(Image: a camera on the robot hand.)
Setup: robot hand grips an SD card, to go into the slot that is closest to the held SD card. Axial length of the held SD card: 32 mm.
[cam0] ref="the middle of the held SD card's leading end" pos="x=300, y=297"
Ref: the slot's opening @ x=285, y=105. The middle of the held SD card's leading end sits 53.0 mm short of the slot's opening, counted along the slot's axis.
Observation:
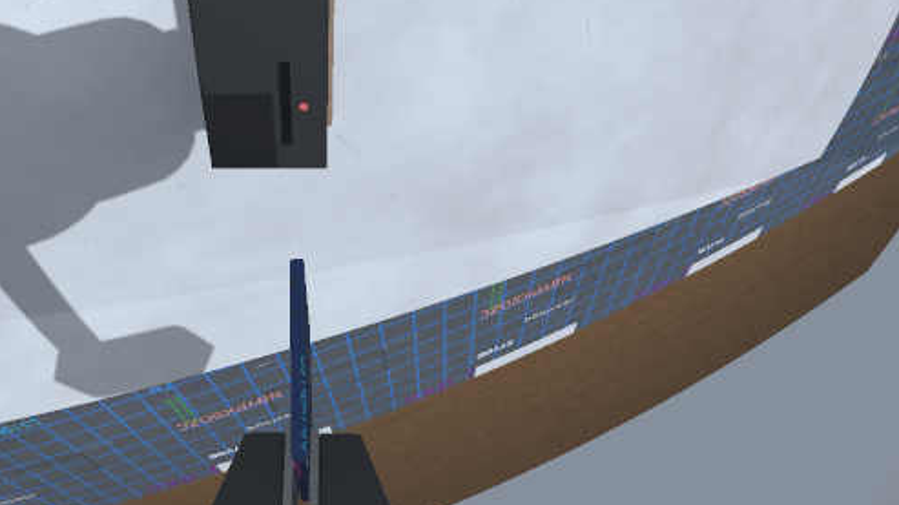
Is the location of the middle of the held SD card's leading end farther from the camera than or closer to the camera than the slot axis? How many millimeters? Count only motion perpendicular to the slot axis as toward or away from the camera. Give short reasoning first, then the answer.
Leading end at x=300, y=297, slot at x=285, y=105
Gap along the axis ≈ 53.0 mm
Pushed straight in, it lands at x=305, y=93
Its miss has a component of 13.2 px closer to the camera
Scale that way ≈ 3.43 px/mm
Offset = 13.2 / 3.43 = 3.8 mm
=> 3.8 mm closer
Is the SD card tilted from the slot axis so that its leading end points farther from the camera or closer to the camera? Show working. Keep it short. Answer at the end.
Leading end at x=300, y=297
30 mm back along its center line: x=303, y=470
If it were straight, that would be at x=298, y=467
The difference has a component of 3.5 px farther from the camera
At about 2.17 px/mm, that's 3.5 / 2.17 = 1.6 mm
Its tail end leans asin(1.6 / 30) = 3° that way, so its leading end points closer to the camera
=> Closer
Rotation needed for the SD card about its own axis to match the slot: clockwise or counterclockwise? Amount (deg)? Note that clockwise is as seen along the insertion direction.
2 deg clockwise
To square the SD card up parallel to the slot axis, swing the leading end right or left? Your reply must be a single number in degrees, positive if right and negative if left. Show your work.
Leading end at x=300, y=297
30 mm back along its center line: x=303, y=470
If it were straight, that would be at x=298, y=467
The difference has a component of 5.8 px right
At about 6.85 px/mm, that's 5.8 / 6.85 = 0.8 mm
Its tail end leans asin(0.8 / 30) = 2° that way, so its leading end points left
=> 2
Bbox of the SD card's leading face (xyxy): [290, 258, 310, 330]
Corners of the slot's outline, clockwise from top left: x=277, y=62, x=289, y=62, x=292, y=145, x=281, y=145
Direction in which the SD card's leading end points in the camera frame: [-0.03, -0.76, 0.65]
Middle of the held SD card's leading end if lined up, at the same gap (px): x=274, y=308
